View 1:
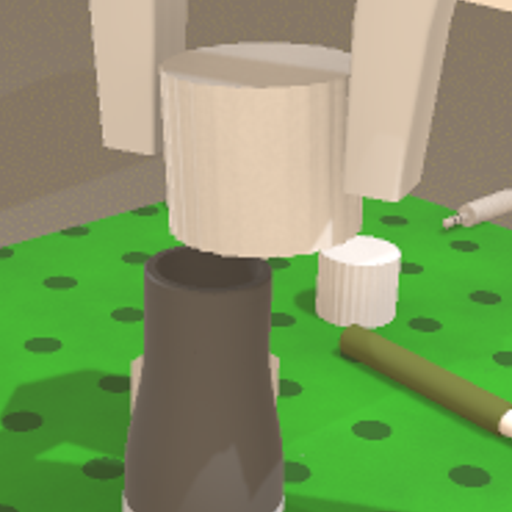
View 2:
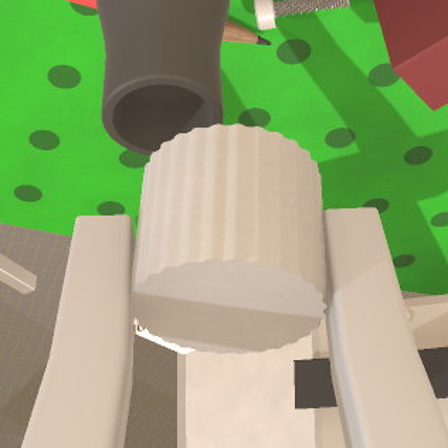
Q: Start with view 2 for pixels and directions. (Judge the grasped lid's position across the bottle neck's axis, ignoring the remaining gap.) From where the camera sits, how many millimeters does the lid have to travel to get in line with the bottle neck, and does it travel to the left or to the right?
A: 10.5 mm, to the left
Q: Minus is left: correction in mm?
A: -10.5 mm
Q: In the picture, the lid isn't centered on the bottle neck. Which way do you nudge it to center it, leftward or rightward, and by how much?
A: Leftward, 10.5 mm
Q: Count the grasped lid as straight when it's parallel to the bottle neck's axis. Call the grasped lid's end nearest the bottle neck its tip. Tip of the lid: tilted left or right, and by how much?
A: Right by 4°
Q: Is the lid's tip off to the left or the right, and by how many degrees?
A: The right, 4°
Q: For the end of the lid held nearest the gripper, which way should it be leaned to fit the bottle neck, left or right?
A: right
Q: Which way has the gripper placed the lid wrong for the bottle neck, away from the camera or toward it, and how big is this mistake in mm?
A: Away from the camera, 3.8 mm.
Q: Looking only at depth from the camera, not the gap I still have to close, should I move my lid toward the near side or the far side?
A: Toward the near side.
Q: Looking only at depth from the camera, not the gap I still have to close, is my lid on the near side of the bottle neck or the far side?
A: It's on the far side.
